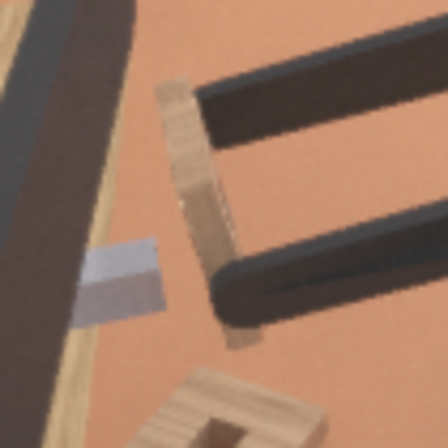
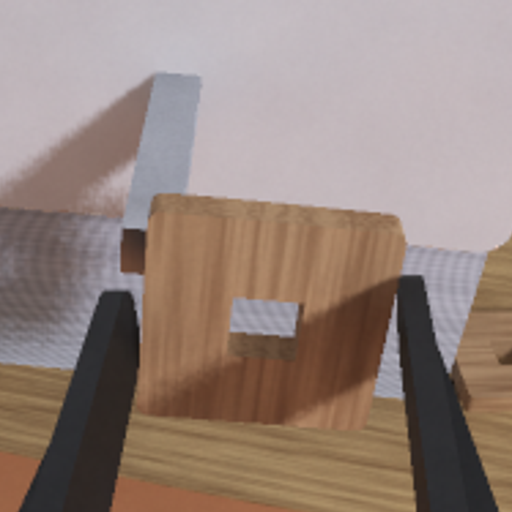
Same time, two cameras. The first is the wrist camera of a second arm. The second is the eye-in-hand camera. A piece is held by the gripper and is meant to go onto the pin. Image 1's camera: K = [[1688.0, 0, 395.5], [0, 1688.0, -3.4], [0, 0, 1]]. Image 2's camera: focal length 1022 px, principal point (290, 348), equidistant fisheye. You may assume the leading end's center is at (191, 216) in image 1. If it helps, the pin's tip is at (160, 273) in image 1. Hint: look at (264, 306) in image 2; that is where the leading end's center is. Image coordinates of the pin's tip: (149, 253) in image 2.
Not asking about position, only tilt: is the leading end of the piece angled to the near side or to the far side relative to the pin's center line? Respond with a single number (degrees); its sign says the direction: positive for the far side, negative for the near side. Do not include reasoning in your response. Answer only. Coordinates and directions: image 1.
3
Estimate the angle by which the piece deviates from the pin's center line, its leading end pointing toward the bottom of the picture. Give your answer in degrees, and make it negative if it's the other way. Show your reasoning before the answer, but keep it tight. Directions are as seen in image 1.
Leading end at (191, 216)
10 mm back along its center line: (250, 197)
If it were straight, that would be at (252, 204)
The difference has a component of 6.5 px toward the top of the picture
At about 6.22 px/mm, that's 6.5 / 6.22 = 1.0 mm
Its tail end leans asin(1.0 / 10) = 6° that way, so its leading end points toward the bottom of the picture
Answer: 6
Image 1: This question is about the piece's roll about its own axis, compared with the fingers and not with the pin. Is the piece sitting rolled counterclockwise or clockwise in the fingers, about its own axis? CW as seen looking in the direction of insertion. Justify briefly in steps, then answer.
Across its leading end, its midline runs from (163, 134) to (216, 292)
Square in the fingers, that would run from (166, 147) to (213, 279)
So it's rolled about 11° clockwise
Answer: clockwise
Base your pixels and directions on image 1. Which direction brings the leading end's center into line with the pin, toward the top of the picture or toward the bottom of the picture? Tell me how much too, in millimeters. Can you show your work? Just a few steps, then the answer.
Leading end at (191, 216), pin at (160, 273)
Gap along the axis ≈ 6.0 mm
Pushed straight on, it lands at (154, 223)
Its miss has a component of 50.5 px toward the top of the picture
Scale that way ≈ 6.47 px/mm
Offset = 50.5 / 6.47 = 7.8 mm
Answer: down, 7.8 mm
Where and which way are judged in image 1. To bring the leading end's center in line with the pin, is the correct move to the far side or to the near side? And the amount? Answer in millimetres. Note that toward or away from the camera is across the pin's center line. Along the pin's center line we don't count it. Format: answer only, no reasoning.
near side, 14.9 mm
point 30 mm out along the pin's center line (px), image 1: (355, 234)
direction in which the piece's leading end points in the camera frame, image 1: [-0.95, 0.28, -0.10]
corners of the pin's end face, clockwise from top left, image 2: (121, 227), (179, 232), (176, 277), (120, 272)
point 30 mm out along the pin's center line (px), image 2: (124, 407)
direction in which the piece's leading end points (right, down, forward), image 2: [-0.04, -0.59, 0.81]
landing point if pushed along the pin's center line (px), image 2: (264, 279)
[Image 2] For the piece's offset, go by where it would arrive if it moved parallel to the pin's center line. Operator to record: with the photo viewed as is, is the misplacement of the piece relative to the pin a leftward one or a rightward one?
Rightward
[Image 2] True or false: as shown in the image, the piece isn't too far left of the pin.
True
